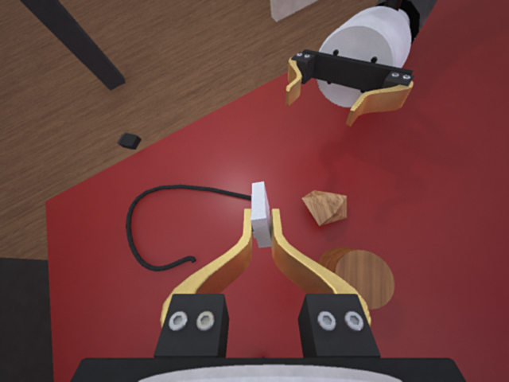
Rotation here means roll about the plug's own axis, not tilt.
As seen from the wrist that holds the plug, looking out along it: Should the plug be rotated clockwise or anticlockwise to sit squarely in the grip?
clockwise

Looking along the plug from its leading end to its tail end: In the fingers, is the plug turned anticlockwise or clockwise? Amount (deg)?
clockwise, 11°

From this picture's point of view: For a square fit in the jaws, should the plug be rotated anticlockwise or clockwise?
clockwise
